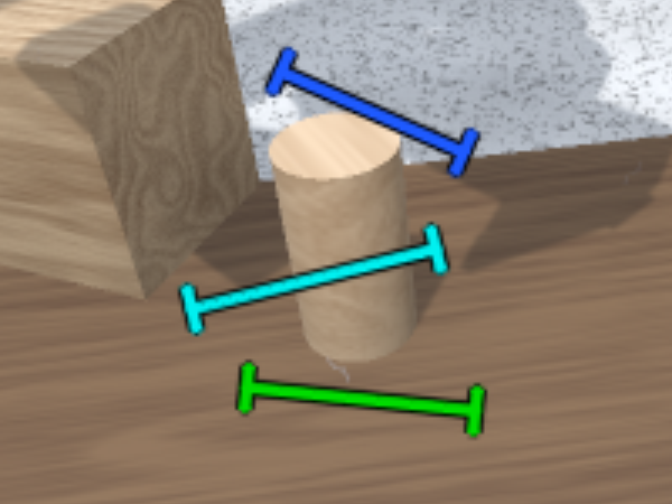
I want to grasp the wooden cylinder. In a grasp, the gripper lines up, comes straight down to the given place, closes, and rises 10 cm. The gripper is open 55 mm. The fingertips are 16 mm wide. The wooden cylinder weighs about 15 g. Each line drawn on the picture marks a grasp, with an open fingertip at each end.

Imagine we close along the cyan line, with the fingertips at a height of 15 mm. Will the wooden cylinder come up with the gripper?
Yes.
